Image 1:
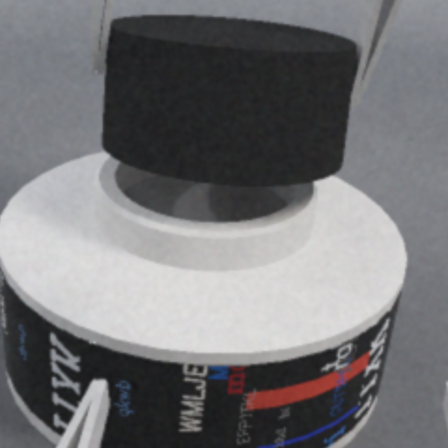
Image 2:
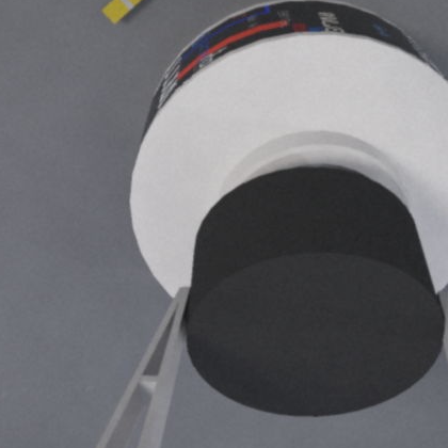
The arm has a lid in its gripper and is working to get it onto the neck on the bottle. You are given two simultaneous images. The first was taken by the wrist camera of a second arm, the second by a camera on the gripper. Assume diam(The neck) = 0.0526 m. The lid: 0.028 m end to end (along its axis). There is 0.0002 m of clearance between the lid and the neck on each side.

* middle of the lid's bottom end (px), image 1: (222, 150)
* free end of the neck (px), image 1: (206, 177)
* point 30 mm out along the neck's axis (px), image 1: (215, 56)
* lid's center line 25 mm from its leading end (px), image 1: (231, 43)
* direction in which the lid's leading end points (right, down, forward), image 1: [-0.07, 0.93, 0.36]
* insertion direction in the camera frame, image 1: [-0.04, 0.86, 0.51]
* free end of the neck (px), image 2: (314, 237)
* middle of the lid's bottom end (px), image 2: (305, 254)
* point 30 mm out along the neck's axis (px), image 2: (330, 312)
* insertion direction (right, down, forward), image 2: [0.00, -0.49, 0.87]
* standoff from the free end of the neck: 7.0 mm
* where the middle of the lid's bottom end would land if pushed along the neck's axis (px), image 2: (302, 239)
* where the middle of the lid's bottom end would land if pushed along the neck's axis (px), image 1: (220, 177)

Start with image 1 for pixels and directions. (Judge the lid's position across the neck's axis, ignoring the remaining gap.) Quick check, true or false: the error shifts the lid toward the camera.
False

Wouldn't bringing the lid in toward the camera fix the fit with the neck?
Yes

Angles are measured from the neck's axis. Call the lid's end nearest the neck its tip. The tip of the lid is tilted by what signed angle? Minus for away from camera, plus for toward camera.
+10°

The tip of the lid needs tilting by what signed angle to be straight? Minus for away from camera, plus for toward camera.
-10°

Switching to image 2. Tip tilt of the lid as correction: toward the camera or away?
As correction, the tip should be tilted 9° away from the camera.
